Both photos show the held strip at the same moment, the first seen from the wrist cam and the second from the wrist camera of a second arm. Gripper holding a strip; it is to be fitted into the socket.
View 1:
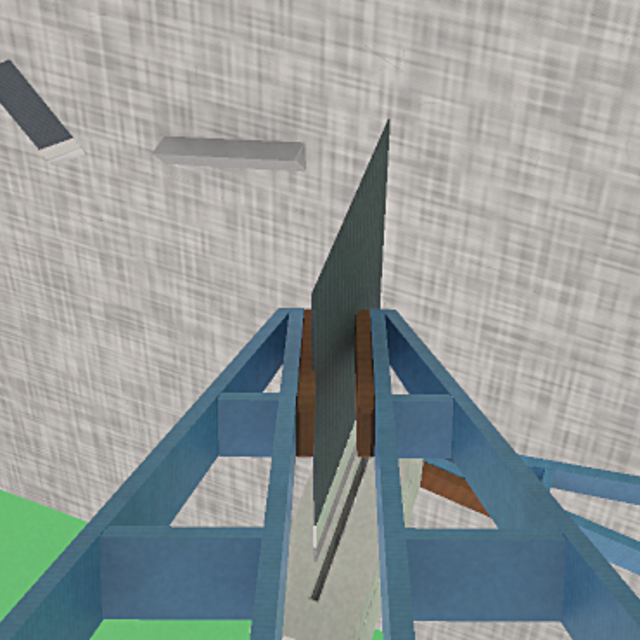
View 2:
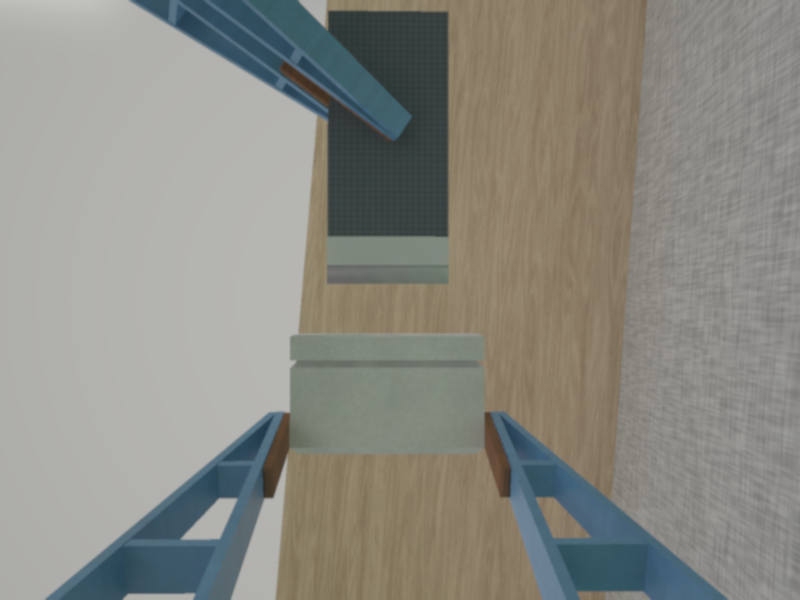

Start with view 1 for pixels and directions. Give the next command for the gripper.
It's lined up and straight, so push it straight in.
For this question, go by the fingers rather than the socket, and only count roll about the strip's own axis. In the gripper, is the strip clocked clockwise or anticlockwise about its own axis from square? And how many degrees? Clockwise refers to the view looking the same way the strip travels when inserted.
clockwise, 18.2 deg
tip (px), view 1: (346, 477)
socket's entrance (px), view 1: (344, 514)
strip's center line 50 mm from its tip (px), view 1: (352, 248)
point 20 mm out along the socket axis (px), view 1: (347, 442)
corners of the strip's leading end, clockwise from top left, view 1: (371, 404), (374, 404), (318, 557), (315, 556)
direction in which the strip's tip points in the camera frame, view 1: [-0.02, 0.70, 0.71]
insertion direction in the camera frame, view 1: [-0.02, 0.70, 0.71]
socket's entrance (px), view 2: (387, 334)
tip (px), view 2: (387, 284)
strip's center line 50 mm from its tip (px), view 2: (388, 48)
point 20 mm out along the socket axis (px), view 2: (387, 239)
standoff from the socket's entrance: 10.6 mm
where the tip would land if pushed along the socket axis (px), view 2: (387, 334)
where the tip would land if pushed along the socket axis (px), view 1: (345, 513)
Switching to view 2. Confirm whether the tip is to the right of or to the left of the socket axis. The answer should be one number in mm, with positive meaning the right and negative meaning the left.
0.1
